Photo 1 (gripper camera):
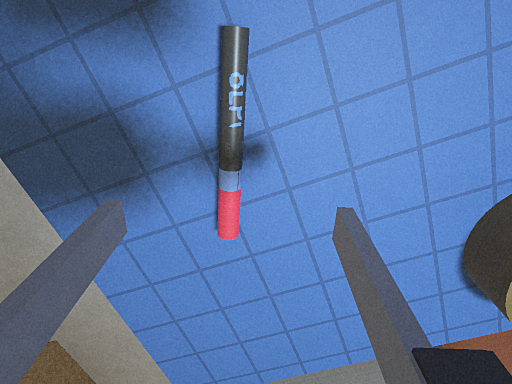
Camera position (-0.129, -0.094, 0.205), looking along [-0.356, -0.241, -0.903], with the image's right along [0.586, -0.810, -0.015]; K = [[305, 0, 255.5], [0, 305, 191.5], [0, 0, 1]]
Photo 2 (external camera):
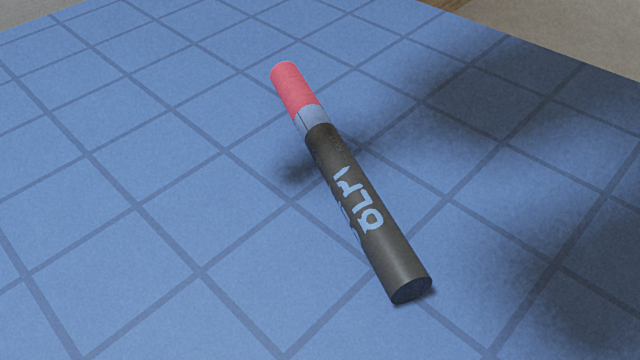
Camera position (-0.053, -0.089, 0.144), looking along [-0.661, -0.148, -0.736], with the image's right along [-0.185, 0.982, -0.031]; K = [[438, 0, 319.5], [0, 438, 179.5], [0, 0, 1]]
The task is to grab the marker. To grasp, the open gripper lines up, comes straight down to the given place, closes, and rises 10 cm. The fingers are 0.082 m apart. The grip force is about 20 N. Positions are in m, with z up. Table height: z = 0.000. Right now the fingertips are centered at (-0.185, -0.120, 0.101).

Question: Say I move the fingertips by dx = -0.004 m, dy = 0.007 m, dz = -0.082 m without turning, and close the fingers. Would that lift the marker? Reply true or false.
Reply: false

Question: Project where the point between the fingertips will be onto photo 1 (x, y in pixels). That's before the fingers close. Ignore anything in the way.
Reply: (229, 150)

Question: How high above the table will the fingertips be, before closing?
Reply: 0.019 m

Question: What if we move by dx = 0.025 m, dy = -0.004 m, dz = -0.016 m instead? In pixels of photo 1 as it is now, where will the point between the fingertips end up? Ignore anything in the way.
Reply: (273, 161)

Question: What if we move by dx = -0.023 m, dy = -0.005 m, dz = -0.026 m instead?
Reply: (217, 230)

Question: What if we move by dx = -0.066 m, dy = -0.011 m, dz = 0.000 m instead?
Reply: (171, 326)

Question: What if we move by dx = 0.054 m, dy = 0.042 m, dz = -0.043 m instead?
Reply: (227, 28)
